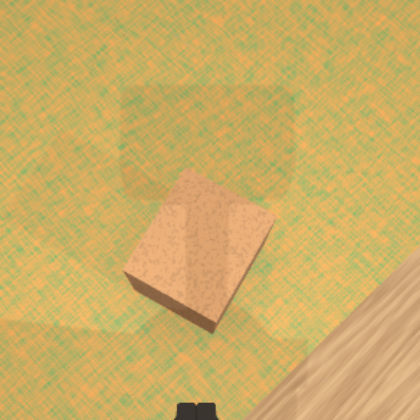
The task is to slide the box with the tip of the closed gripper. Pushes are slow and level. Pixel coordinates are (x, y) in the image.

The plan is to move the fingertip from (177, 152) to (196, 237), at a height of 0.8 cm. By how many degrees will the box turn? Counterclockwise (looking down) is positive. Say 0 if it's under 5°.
0
